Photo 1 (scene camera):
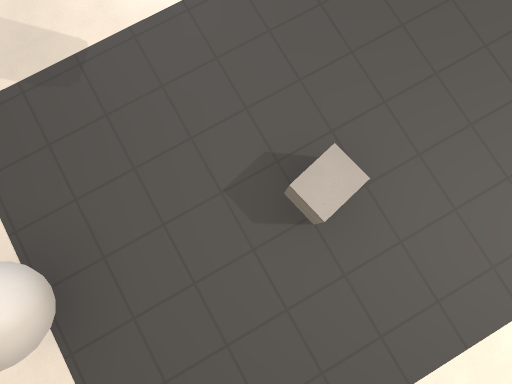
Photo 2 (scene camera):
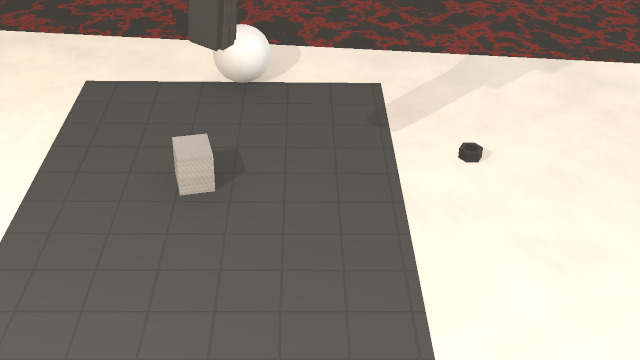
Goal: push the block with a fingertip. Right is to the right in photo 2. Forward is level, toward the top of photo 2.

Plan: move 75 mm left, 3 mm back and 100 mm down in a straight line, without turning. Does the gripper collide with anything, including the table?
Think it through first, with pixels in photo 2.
Path of the gripper's tip: (212, 41) to (103, 188)
Height above the table: 129 mm to 29 mm
Nothing is in the way.
Answer: No.
